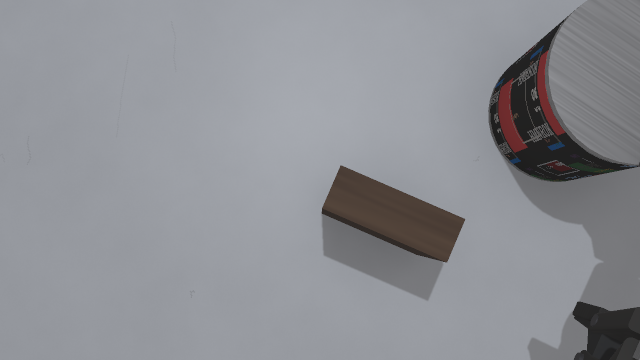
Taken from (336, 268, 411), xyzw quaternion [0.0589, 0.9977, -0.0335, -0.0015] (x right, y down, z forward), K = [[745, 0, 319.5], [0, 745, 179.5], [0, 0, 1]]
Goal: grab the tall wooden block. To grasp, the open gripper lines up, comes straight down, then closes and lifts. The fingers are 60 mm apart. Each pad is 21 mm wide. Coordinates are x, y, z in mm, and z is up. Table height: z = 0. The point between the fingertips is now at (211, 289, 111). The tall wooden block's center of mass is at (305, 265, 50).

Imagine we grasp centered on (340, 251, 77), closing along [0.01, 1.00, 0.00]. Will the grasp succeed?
No
